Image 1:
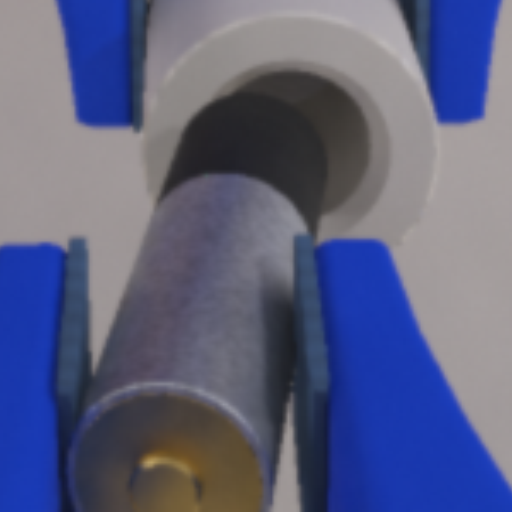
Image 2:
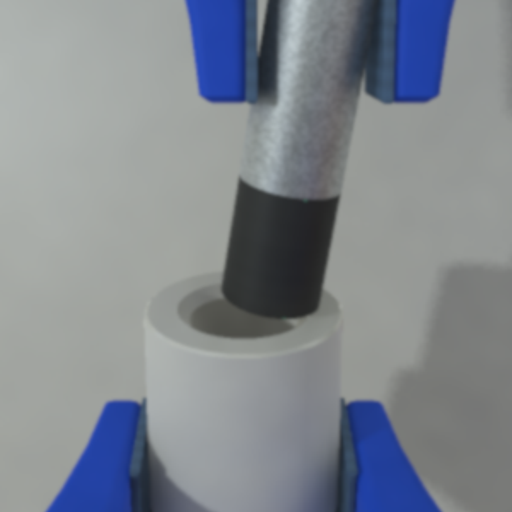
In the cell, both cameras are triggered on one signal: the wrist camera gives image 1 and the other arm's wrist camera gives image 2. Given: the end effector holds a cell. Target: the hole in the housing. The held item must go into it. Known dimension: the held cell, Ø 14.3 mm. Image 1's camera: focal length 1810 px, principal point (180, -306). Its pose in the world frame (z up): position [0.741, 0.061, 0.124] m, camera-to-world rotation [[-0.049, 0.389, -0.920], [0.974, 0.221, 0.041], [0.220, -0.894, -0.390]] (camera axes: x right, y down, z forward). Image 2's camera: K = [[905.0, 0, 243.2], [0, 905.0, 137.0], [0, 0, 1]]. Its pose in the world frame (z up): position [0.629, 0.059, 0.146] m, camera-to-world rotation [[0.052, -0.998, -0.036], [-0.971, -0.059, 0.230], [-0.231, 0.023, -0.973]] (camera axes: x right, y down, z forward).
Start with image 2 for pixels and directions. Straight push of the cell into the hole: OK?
Not yet. Tilt the cell's back end 9° to the left, pivoting on its leading end. Shift the cell 3.7 mm to the left. Then push it straight in.
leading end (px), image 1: (252, 162)
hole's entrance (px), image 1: (290, 154)
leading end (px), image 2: (269, 297)
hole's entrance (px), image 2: (243, 308)
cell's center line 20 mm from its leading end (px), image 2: (293, 165)
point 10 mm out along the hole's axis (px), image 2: (243, 242)
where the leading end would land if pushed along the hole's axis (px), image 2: (269, 308)
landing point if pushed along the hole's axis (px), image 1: (251, 155)

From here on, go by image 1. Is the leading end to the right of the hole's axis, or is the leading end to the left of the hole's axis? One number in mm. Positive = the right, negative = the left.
-3.7

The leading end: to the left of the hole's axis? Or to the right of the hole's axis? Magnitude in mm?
3.7 mm left

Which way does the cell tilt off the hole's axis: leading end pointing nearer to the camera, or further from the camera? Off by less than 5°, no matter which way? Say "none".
none

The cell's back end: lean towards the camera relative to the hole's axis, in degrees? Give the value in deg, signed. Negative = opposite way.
+1

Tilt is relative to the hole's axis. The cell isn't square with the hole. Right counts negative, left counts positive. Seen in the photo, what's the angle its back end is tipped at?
9°

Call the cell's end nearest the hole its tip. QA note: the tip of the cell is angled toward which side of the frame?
Right
